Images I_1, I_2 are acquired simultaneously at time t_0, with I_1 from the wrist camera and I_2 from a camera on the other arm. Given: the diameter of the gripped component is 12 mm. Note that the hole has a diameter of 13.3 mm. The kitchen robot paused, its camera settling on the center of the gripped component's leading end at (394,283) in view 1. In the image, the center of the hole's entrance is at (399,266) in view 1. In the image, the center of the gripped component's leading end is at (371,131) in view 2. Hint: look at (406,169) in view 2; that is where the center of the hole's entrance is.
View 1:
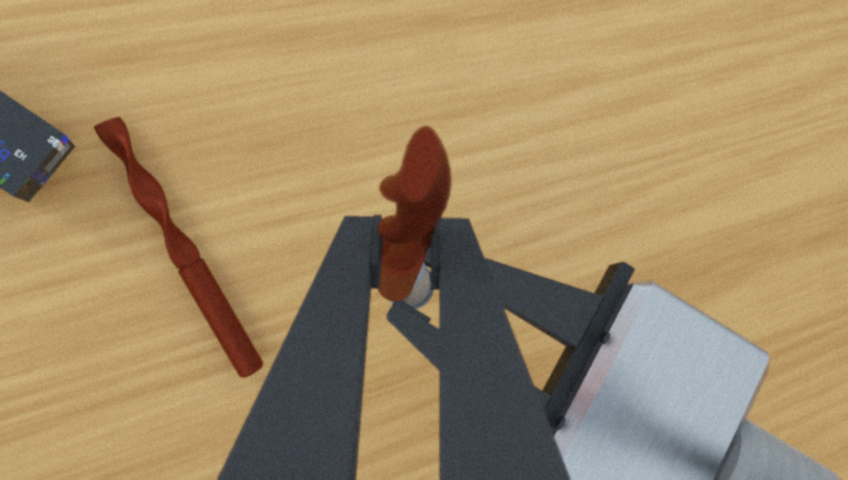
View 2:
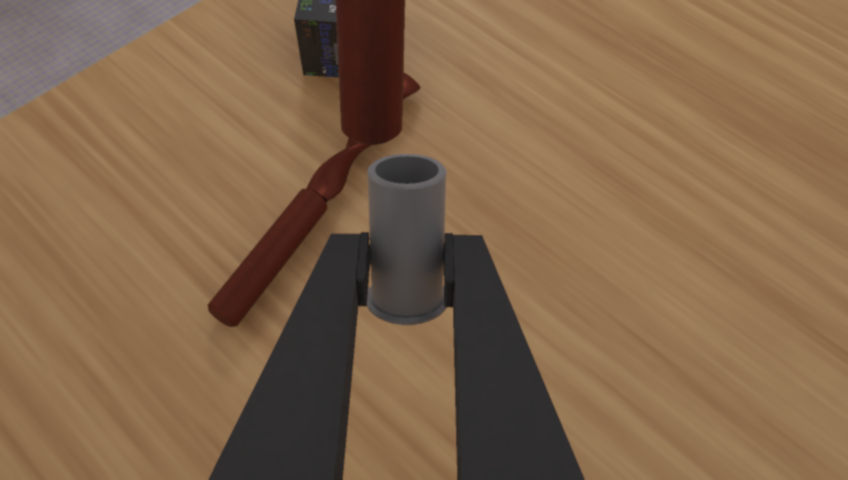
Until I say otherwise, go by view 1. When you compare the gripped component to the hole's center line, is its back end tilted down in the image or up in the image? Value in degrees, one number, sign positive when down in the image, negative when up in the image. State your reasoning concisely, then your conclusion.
Leading end at (394,283)
50 mm back along its center line: (400,255)
If it were straight, that would be at (371,245)
The difference has a component of 9.7 px down in the image
At about 3.85 px/mm, that's 9.7 / 3.85 = 2.5 mm
Its back end leans asin(2.5 / 50) = 3° that way, so its leading end points up in the image
So: 3
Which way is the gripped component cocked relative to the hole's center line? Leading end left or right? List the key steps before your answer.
Leading end at (394,283)
50 mm back along its center line: (400,255)
If it were straight, that would be at (371,245)
The difference has a component of 29.0 px right
At about 3.94 px/mm, that's 29.0 / 3.94 = 7.4 mm
Its back end leans asin(7.4 / 50) = 9° that way, so its leading end points left
So: Left
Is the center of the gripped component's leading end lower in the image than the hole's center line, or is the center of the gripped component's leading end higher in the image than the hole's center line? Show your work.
Leading end at (394,283), hole at (399,266)
Gap along the axis ≈ 9.7 mm
Pushed straight in, it lands at (398,289)
Its miss has a component of 22.2 px down in the image
Scale that way ≈ 2.91 px/mm
Offset = 22.2 / 2.91 = 7.6 mm
So: Lower
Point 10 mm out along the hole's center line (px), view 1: (396,260)
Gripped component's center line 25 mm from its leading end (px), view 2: (370,7)
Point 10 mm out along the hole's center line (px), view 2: (406,124)
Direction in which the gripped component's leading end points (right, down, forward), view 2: [-0.04, 0.76, 0.64]
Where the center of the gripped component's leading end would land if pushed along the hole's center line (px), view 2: (373,176)
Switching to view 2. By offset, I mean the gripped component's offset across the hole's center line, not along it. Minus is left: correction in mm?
7.0 mm
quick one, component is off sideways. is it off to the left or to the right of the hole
to the left
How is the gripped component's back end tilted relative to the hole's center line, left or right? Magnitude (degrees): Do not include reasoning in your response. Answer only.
Right, 1°
